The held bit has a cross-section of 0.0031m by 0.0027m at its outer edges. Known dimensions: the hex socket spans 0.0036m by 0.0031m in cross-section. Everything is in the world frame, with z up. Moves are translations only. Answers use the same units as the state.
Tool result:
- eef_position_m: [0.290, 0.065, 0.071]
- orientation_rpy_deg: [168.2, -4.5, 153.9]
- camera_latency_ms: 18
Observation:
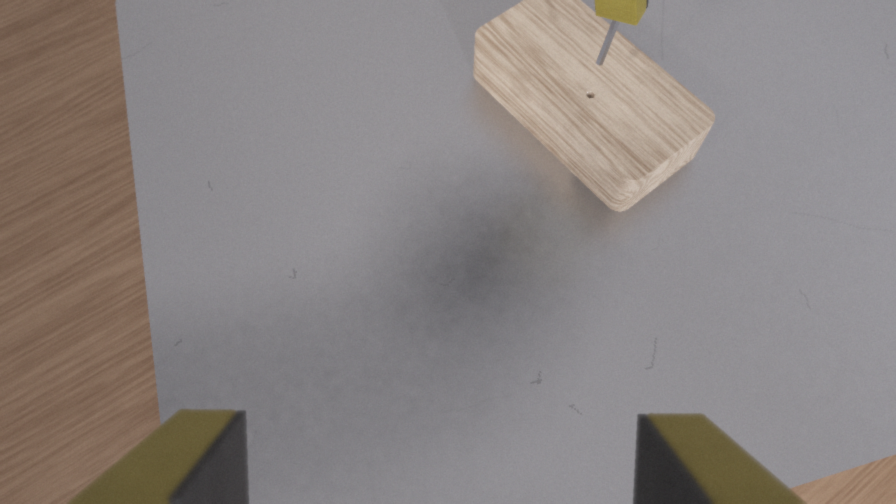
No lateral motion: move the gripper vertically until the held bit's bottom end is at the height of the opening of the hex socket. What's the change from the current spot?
[0.000, 0.000, -0.018]

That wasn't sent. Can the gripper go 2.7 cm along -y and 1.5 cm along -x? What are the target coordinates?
[0.275, 0.038, 0.071]
